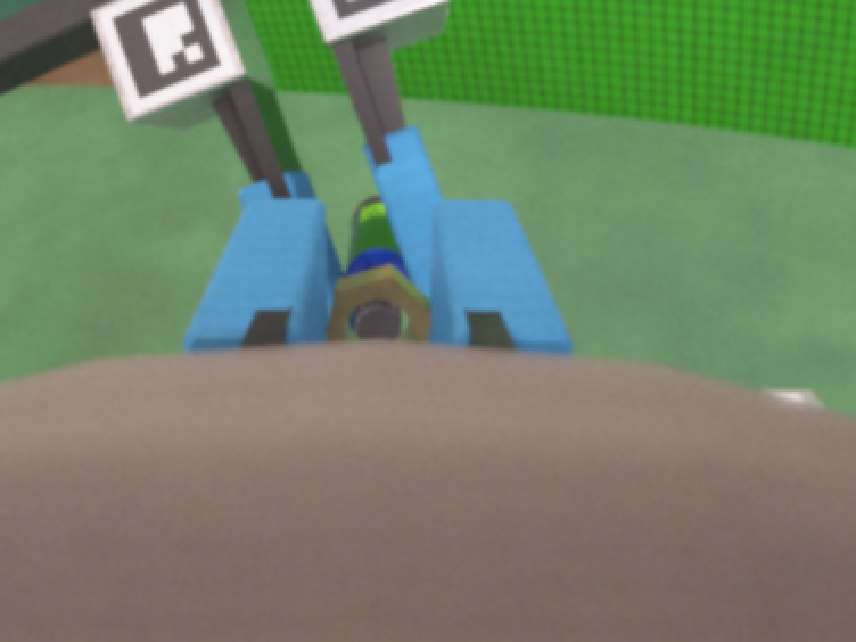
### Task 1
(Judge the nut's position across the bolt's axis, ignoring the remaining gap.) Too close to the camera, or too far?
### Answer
Too close.
